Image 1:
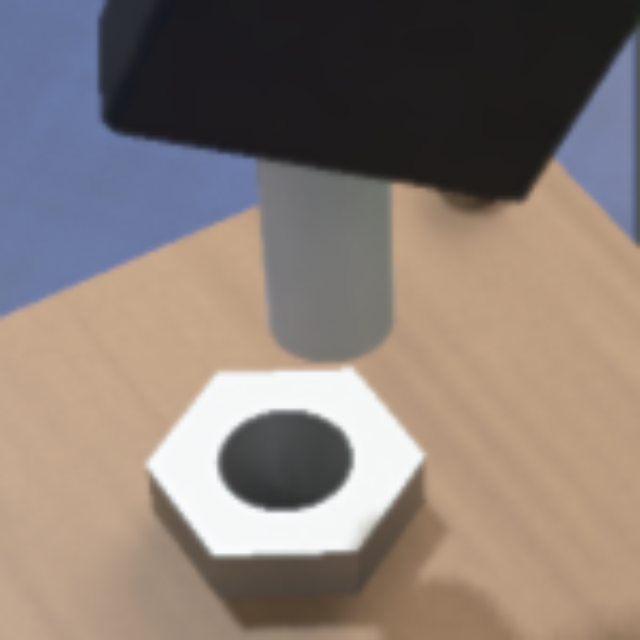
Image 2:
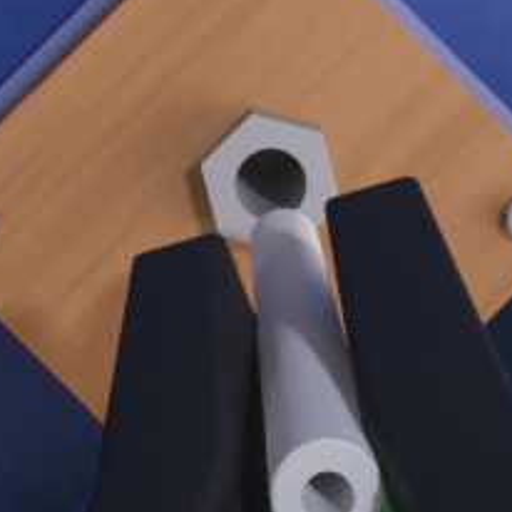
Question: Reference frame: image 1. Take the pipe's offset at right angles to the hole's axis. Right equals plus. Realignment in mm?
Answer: -3 mm
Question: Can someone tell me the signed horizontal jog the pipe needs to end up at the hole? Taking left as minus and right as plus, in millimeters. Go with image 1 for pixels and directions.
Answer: -3 mm
